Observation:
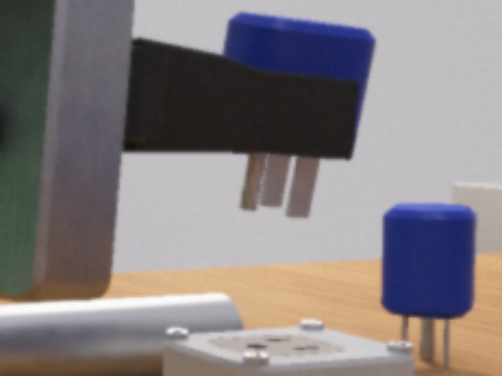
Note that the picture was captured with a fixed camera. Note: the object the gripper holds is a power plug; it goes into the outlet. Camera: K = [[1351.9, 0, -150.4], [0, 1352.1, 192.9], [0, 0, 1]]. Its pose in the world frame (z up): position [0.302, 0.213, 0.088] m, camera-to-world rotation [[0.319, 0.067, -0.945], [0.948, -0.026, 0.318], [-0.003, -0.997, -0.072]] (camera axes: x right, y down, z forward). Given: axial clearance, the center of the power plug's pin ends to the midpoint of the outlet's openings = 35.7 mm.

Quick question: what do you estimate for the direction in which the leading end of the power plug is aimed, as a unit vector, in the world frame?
[-0.16, -0.09, -0.98]
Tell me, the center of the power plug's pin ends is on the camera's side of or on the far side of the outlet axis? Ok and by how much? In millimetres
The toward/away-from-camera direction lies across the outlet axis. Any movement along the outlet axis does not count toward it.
Unclear from this view: somewhere between 5 mm to the camera's side and 10 mm to the far side. I'd look again from closer, or from another side.
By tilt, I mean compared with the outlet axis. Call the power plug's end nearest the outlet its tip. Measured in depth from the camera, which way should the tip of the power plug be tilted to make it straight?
Toward the camera
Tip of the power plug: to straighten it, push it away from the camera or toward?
Toward
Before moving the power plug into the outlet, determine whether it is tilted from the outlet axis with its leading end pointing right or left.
left
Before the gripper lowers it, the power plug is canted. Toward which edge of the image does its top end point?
Right
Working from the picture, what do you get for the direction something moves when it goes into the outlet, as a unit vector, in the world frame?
[0.00, 0.00, -1.00]
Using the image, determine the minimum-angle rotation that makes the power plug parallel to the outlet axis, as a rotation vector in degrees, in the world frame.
[5, -9, 0]
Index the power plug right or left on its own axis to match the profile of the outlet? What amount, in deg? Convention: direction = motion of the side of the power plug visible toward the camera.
2° right
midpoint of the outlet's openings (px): (275, 345)
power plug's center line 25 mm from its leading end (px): (284, 119)
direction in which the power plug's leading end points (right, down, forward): [-0.13, 0.97, 0.19]
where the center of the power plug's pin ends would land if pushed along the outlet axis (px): (264, 342)
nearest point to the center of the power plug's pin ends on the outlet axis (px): (278, 212)
